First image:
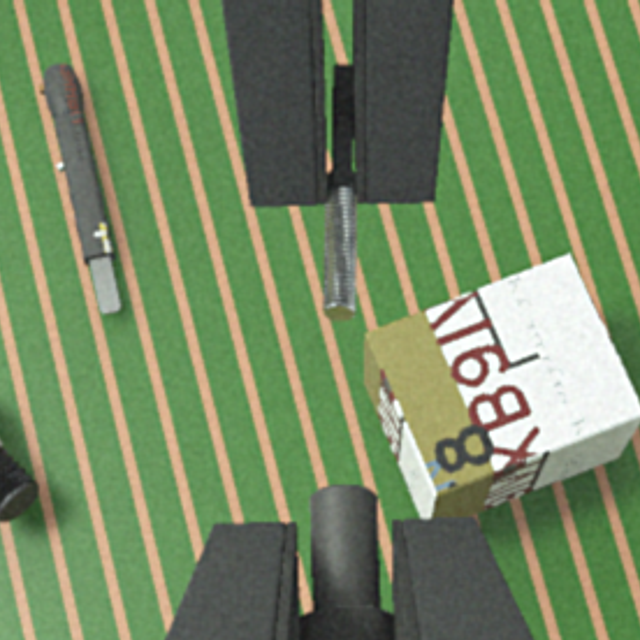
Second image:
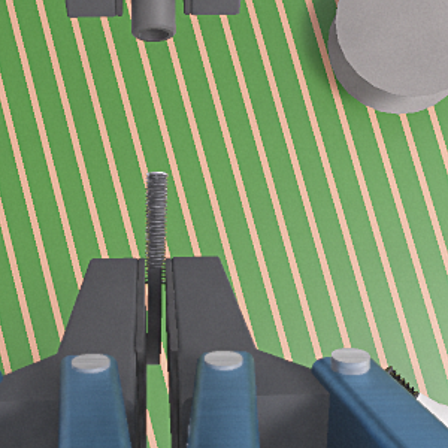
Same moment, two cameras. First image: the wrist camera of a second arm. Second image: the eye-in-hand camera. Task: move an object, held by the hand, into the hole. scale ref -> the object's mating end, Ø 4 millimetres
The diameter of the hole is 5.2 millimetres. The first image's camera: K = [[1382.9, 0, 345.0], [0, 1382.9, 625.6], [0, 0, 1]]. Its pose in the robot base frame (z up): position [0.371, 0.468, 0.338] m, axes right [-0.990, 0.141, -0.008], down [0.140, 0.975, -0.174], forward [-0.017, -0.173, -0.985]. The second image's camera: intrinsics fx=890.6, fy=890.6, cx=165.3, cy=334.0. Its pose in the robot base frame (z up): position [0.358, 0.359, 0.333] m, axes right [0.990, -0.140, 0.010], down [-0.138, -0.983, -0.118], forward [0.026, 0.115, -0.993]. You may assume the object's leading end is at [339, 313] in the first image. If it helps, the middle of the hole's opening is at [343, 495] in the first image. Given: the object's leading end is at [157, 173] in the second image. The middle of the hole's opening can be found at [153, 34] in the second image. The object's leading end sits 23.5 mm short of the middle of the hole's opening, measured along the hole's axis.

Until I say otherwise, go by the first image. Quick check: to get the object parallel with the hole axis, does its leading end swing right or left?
Right
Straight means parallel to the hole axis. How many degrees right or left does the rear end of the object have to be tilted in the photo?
2.3° left.
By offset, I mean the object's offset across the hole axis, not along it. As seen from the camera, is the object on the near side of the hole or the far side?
far
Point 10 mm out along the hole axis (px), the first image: [341, 412]
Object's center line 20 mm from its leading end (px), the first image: [342, 169]
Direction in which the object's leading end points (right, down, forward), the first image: [-0.02, 0.95, -0.31]
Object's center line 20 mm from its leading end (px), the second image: [154, 289]
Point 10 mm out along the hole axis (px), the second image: [155, 92]
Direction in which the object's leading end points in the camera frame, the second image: [0.02, -1.00, -0.02]
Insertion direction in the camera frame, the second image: [-0.02, -1.00, 0.03]
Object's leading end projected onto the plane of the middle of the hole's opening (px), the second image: [153, 39]
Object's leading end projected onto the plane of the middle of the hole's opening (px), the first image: [343, 501]
